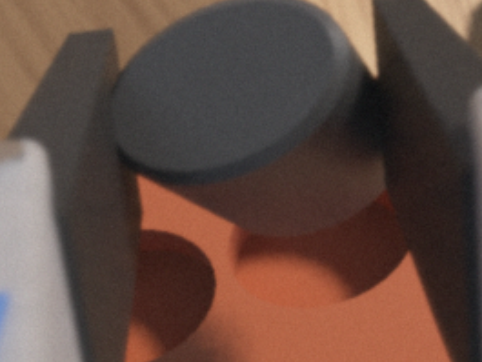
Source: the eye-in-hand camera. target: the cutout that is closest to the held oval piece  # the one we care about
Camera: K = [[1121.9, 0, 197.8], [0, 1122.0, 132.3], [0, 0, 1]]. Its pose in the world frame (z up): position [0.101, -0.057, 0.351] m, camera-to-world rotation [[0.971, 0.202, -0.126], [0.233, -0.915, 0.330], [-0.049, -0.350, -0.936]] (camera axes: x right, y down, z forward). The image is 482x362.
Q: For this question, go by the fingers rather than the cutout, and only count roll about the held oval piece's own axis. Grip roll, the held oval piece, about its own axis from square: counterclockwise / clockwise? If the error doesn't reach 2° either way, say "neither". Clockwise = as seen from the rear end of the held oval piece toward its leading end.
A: Counterclockwise
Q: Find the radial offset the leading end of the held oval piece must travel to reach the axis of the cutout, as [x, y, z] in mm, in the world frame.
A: [1.8, -2.9, 0.0]
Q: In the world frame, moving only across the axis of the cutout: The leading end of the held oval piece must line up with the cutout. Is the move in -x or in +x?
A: +x
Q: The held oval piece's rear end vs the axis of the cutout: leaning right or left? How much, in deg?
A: Left, 13°
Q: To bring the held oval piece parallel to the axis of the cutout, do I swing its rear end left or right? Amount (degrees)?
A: Right, 13°
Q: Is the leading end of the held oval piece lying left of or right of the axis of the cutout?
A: Left
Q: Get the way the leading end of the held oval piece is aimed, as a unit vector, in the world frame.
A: [0.26, 0.17, -0.95]
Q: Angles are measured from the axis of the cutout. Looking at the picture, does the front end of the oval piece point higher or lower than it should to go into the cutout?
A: higher
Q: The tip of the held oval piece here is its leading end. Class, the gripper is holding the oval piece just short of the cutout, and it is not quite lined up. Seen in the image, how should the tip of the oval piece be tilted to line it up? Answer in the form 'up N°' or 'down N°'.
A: down 5°
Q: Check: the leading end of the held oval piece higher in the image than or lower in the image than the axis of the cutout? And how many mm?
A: Higher, 3.2 mm
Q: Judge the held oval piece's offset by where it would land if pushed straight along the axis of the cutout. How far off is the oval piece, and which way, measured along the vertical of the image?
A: 3.2 mm toward the top
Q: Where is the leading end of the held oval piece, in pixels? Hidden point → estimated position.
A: (308, 162)
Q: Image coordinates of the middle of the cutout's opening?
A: (320, 237)
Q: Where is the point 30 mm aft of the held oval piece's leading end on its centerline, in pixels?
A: (235, 99)
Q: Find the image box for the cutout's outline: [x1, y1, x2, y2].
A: [227, 169, 414, 307]
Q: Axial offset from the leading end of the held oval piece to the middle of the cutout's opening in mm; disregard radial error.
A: Unclear when looking along the axis: probably 18 to 36 mm. A side view would settle it.
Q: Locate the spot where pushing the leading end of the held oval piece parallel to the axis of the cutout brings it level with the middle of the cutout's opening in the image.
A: (312, 215)
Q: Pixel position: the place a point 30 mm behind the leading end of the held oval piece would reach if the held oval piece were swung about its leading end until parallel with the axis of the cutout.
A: (301, 70)
